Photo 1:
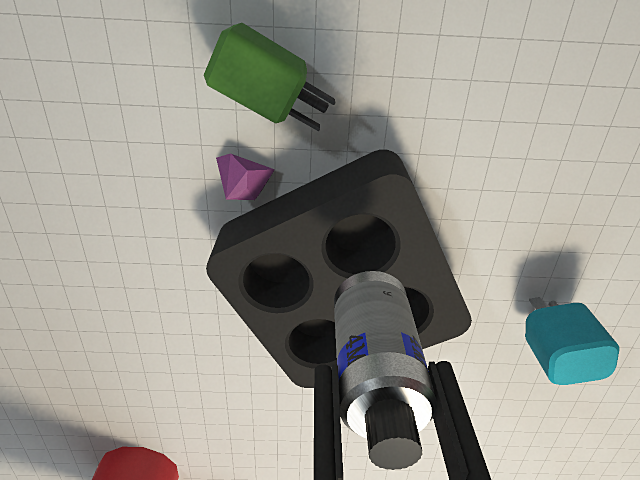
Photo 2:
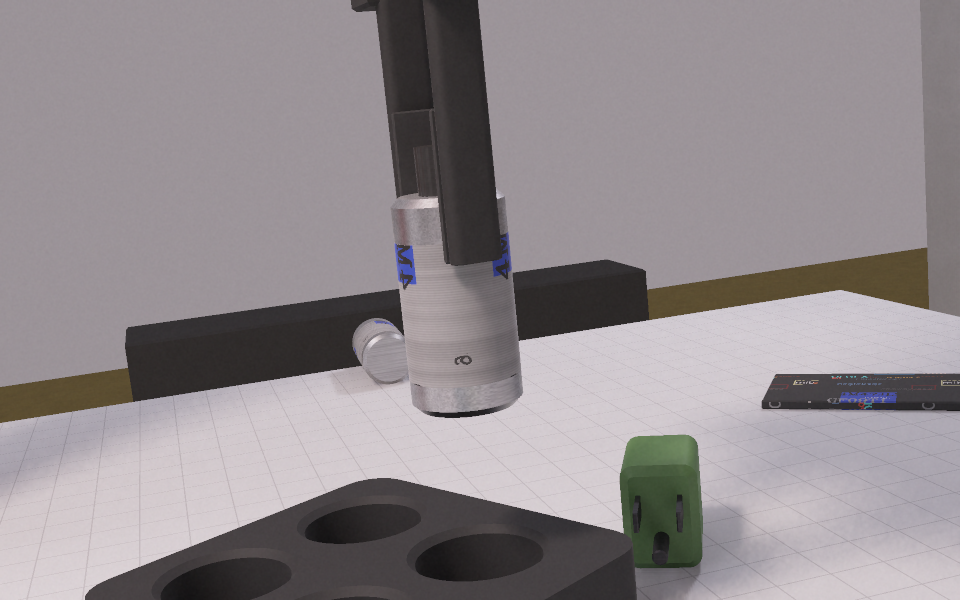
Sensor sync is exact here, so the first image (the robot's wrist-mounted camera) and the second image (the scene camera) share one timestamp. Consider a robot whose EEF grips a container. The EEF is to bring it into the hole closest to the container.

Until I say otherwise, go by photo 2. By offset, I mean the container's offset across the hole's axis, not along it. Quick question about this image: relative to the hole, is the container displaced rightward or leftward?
It's displaced rightward.

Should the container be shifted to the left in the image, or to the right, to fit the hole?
It should be shifted to the left.

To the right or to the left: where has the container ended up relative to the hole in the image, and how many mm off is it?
To the right, 1.3 mm
